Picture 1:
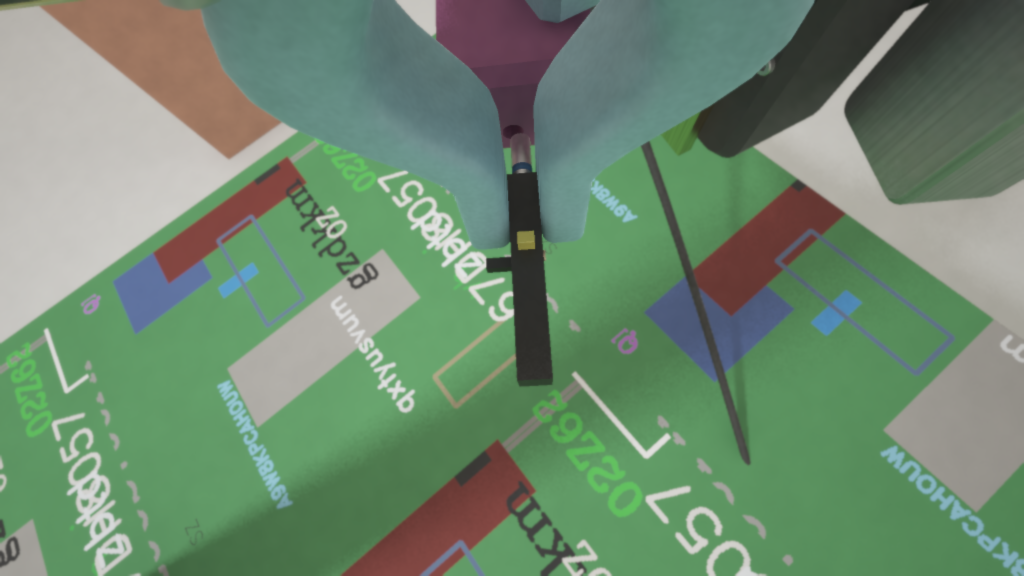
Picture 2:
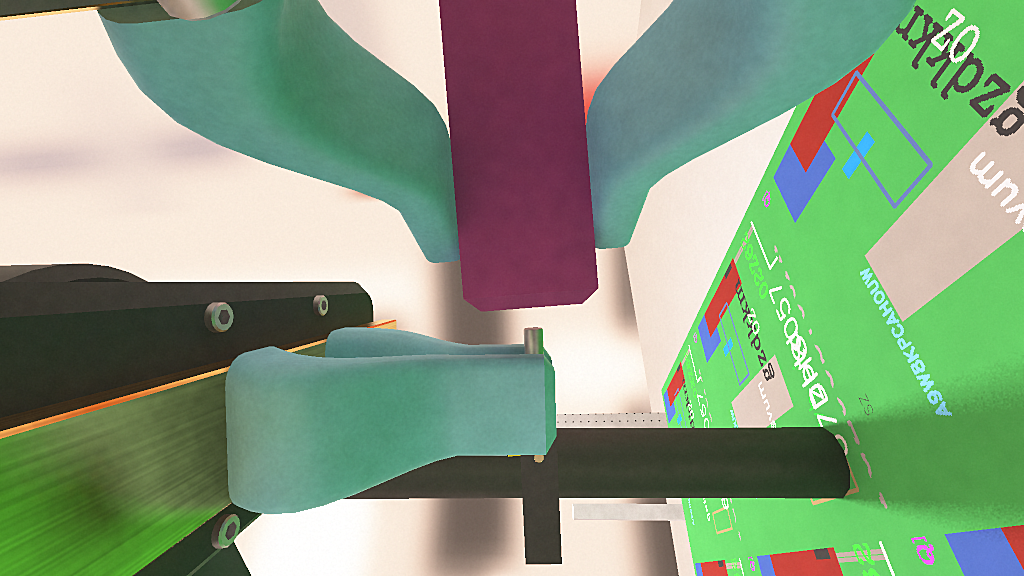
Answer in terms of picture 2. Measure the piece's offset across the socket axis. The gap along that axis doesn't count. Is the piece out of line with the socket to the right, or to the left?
left

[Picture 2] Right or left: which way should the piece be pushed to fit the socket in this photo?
It should be pushed to the right.

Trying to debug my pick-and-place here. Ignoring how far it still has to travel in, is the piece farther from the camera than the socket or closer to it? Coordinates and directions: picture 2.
Closer

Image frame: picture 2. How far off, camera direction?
1.4 mm too close to the camera.

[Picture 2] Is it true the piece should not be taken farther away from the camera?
No

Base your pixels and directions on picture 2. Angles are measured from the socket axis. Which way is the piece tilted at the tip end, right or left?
Right
